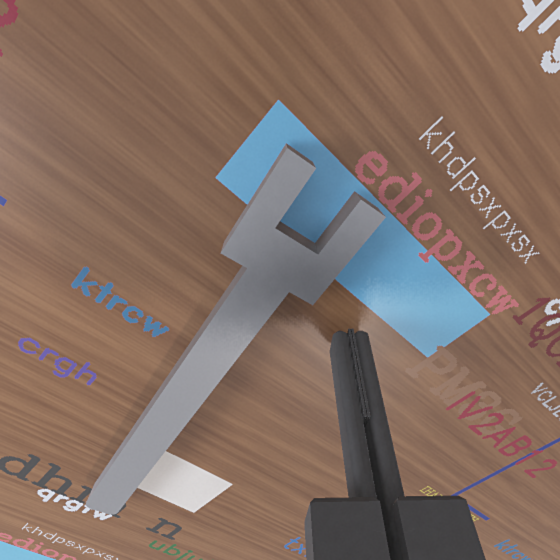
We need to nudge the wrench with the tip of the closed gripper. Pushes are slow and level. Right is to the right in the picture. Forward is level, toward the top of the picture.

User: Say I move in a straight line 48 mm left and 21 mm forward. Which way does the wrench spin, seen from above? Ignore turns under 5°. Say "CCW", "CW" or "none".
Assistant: CCW
